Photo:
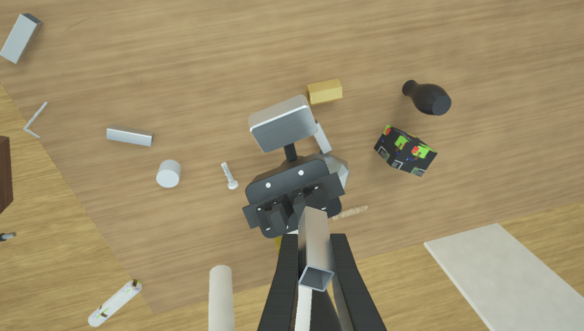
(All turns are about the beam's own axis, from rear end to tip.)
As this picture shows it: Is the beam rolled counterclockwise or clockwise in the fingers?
clockwise
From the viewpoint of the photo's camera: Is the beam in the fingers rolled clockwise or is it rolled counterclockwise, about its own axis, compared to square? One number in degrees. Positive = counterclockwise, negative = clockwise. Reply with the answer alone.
-20
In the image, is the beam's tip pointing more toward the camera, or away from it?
away
